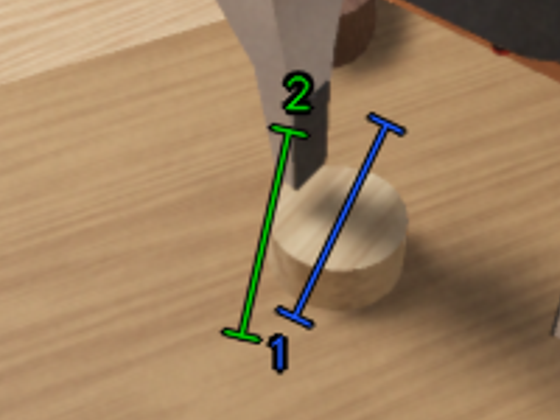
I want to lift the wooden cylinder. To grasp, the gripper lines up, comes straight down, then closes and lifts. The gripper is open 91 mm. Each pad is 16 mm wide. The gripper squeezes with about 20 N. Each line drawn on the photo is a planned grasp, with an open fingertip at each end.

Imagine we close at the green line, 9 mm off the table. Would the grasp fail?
Yes.
